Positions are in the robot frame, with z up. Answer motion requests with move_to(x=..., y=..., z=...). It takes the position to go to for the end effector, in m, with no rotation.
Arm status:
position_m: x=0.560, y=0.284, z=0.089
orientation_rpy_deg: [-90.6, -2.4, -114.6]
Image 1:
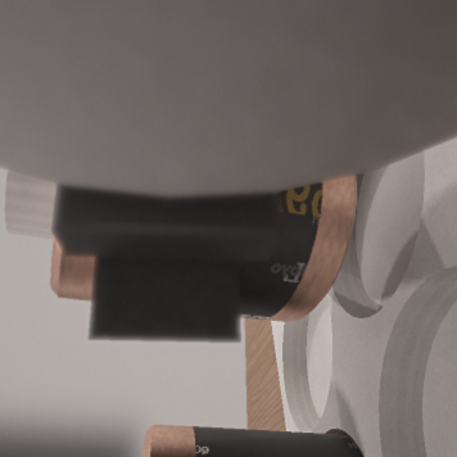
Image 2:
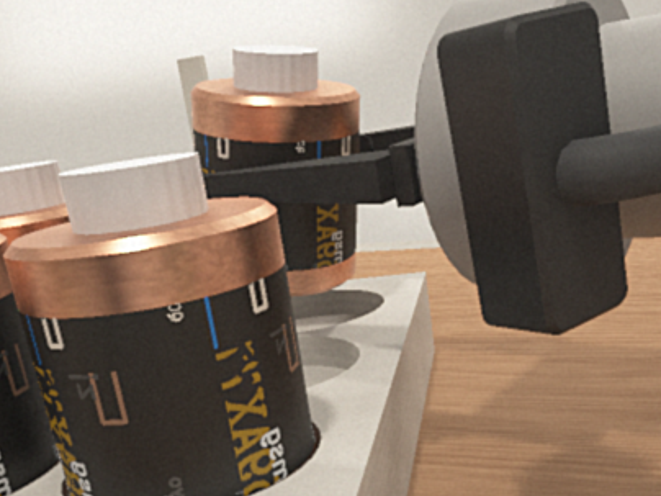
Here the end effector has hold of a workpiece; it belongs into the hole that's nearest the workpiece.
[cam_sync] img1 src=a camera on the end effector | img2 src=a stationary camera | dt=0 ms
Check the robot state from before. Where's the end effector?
x=0.560, y=0.284, z=0.089
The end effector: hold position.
move_to(x=0.560, y=0.284, z=0.089)
